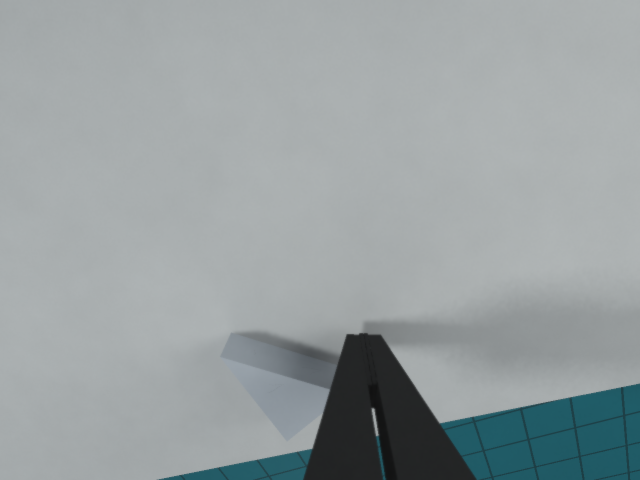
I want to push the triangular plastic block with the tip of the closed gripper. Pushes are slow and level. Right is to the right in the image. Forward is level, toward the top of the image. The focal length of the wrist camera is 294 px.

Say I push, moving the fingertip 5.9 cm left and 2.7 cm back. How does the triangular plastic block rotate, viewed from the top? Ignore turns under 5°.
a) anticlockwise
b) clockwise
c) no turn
a
